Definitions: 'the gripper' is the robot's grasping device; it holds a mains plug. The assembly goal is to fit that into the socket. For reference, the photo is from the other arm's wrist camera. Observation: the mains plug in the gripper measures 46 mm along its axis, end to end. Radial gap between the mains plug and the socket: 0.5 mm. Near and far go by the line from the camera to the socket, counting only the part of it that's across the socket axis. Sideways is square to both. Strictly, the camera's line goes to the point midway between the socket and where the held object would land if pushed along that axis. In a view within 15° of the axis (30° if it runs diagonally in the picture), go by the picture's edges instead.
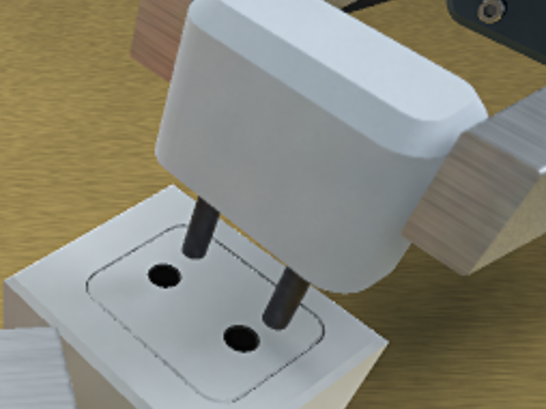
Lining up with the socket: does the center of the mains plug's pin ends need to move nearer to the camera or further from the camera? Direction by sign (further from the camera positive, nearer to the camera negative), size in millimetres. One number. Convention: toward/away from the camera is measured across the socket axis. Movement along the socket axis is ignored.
1.0

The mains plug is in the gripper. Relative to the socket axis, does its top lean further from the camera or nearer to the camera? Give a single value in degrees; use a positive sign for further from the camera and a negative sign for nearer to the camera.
-1

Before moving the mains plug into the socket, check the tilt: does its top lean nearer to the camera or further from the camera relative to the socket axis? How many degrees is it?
nearer, 1°

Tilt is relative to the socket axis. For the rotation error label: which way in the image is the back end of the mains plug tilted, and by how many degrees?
Right, 2°

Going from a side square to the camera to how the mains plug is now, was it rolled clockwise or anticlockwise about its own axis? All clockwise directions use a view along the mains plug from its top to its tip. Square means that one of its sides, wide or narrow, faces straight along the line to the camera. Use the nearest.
clockwise
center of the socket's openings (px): (201, 306)
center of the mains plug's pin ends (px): (232, 285)
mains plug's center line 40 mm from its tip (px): (317, 83)
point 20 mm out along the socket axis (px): (228, 224)
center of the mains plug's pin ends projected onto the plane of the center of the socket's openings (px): (221, 316)
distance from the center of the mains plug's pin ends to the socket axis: 4.0 mm
